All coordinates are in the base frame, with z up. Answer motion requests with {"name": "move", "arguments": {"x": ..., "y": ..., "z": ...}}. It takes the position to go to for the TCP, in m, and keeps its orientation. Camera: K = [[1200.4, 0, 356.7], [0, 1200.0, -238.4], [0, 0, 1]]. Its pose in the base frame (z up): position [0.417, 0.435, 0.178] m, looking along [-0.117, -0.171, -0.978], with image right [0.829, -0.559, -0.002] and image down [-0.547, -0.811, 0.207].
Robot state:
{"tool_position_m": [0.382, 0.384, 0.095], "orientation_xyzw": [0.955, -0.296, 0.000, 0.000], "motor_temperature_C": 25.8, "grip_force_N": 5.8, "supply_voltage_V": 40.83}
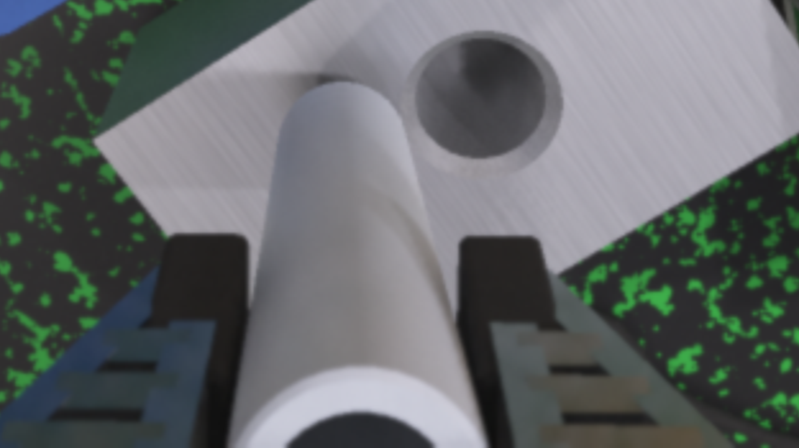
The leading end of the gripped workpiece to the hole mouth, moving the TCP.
{"name": "move", "arguments": {"x": 0.398, "y": 0.375, "z": 0.088}}
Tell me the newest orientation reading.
[0.955, -0.296, 0.000, 0.000]
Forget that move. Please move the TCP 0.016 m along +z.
{"name": "move", "arguments": {"x": 0.382, "y": 0.384, "z": 0.111}}
